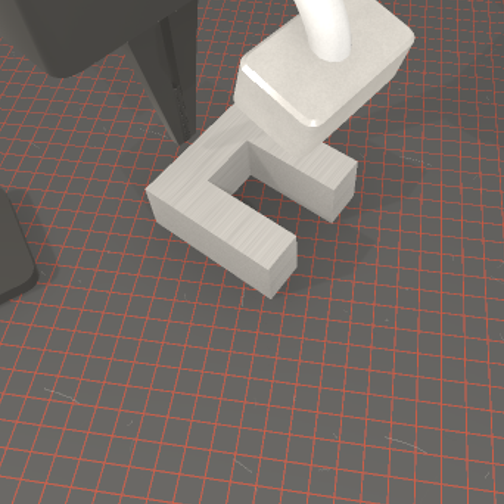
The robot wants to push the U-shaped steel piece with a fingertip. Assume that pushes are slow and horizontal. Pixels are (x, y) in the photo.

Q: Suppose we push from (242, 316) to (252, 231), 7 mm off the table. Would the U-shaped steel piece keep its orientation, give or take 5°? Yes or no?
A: No
